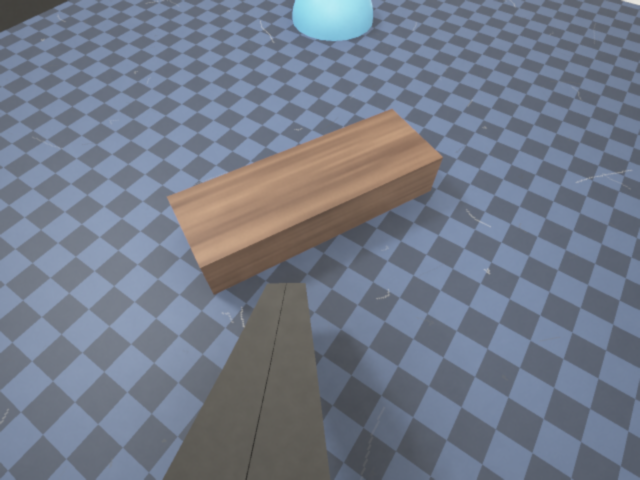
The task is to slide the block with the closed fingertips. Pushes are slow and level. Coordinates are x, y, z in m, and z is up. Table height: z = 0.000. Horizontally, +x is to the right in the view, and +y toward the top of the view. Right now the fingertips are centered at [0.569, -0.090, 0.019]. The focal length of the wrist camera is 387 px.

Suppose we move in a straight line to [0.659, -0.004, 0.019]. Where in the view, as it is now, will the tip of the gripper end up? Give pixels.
[477, 138]

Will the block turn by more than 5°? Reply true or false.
false

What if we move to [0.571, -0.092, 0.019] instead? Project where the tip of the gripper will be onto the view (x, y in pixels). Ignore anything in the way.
[291, 302]
